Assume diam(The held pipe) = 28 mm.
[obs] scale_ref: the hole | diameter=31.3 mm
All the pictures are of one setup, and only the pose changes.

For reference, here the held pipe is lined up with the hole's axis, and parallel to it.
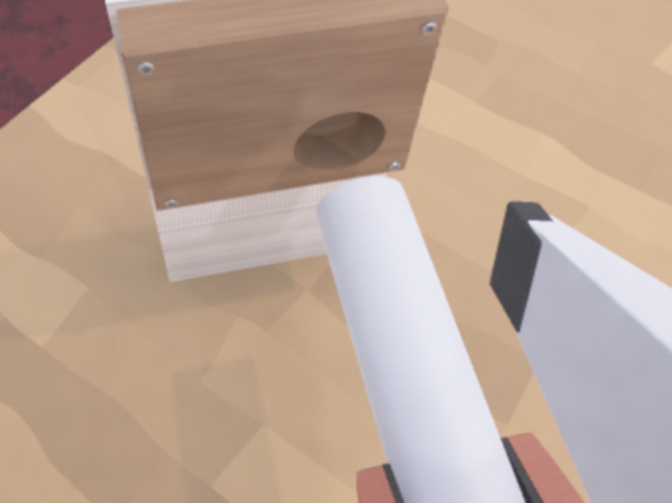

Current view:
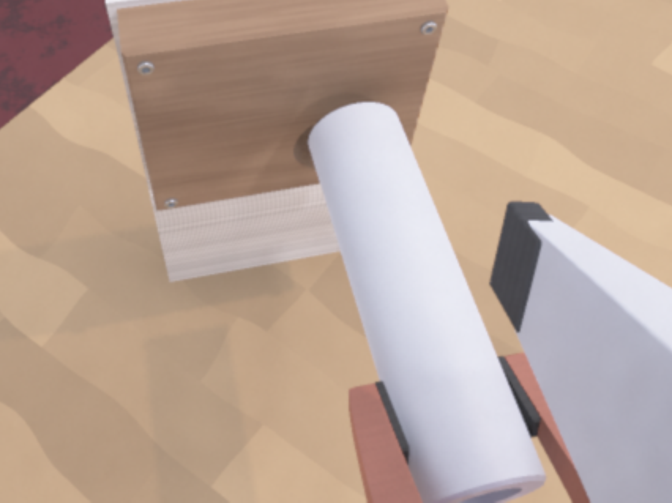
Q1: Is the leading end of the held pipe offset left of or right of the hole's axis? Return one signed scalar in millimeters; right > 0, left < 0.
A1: 5.1

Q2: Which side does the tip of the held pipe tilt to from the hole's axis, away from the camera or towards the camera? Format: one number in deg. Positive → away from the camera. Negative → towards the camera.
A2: 0

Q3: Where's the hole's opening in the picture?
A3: (339, 143)

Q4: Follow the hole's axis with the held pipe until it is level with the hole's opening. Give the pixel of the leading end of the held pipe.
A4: (344, 108)

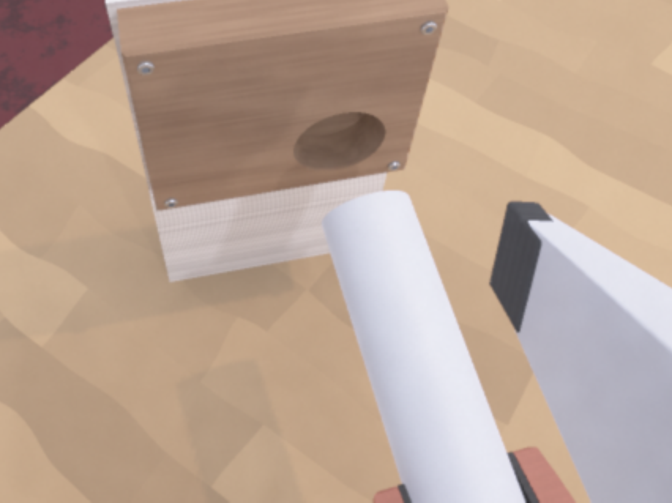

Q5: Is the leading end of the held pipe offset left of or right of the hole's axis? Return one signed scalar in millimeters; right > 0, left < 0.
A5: 0.8

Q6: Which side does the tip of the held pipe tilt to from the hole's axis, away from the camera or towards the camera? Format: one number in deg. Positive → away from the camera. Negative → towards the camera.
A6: -10

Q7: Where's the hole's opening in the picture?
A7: (339, 143)

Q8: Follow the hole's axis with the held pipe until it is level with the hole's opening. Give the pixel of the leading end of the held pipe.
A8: (342, 143)

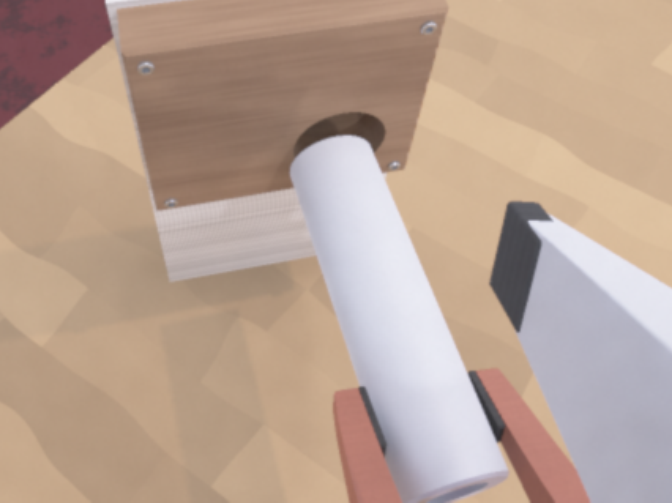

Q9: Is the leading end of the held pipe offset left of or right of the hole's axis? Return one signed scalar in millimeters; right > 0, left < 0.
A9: -4.8

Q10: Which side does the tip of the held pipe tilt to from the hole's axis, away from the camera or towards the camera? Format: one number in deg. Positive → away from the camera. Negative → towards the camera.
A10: -2

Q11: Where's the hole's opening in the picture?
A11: (339, 143)

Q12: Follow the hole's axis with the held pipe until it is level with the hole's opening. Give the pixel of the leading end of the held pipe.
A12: (327, 151)

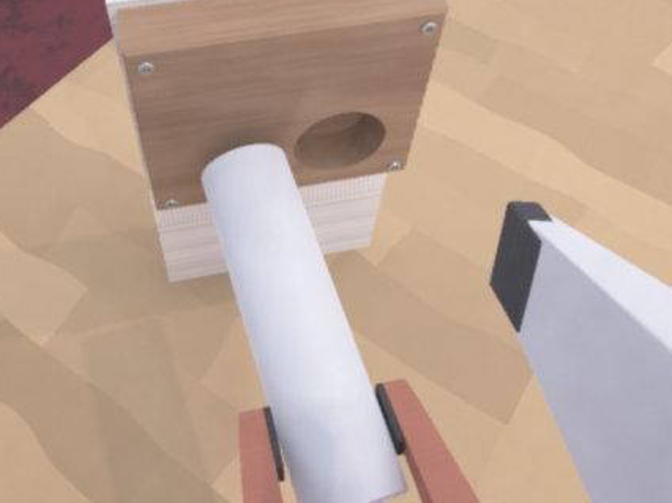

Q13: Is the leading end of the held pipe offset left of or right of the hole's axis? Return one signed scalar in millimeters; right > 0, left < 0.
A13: -32.3

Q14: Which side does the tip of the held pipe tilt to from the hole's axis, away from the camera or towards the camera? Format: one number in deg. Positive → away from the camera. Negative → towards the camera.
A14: -8

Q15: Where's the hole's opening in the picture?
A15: (339, 143)

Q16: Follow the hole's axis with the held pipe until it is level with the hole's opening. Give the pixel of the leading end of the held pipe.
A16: (241, 160)

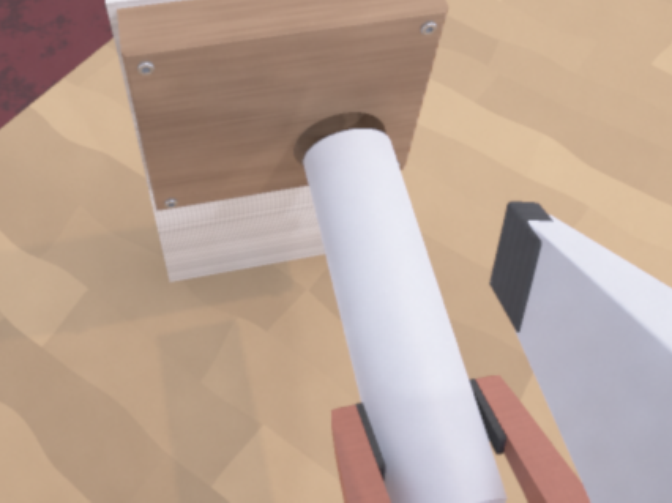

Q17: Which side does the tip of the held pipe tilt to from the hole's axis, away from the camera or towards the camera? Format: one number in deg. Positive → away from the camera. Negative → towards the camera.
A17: -4

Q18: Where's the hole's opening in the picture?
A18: (339, 143)

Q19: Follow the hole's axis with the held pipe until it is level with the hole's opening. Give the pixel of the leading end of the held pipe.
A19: (339, 131)

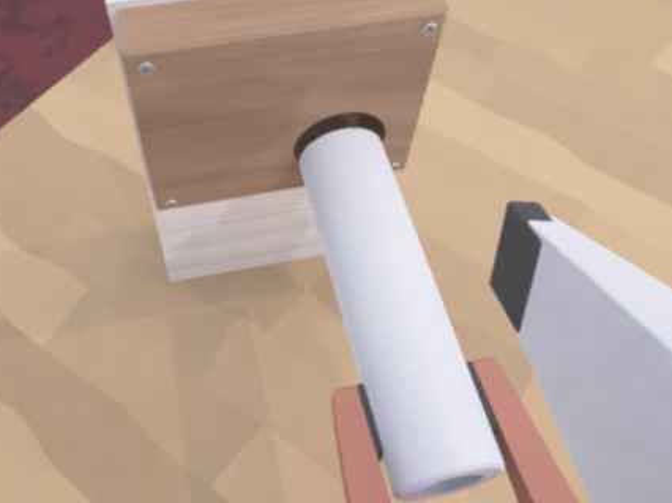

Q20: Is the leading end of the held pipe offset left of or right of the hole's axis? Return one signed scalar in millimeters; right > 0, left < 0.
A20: -1.0

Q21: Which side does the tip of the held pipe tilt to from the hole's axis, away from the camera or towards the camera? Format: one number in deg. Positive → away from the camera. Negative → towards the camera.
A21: 0

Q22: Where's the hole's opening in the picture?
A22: (339, 143)

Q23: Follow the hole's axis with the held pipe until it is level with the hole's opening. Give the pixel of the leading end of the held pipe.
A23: (338, 149)

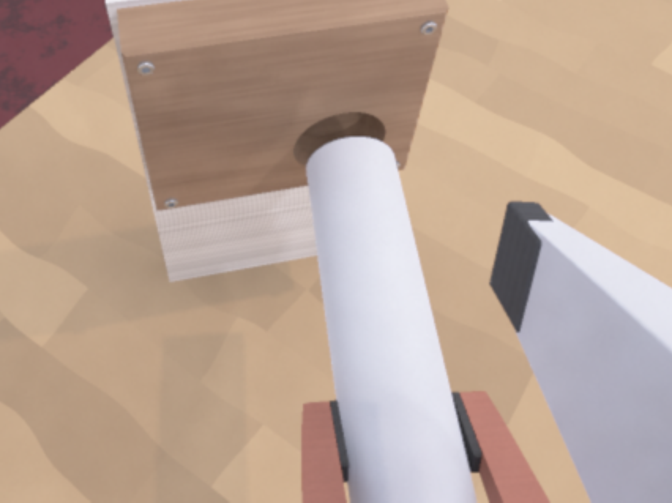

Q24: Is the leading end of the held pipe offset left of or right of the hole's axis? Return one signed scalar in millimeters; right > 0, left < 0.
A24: 0.9

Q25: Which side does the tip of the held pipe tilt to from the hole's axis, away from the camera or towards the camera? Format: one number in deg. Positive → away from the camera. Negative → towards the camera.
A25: 5

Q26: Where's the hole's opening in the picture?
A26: (339, 143)

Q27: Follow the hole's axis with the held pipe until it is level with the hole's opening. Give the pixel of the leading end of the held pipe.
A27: (340, 137)
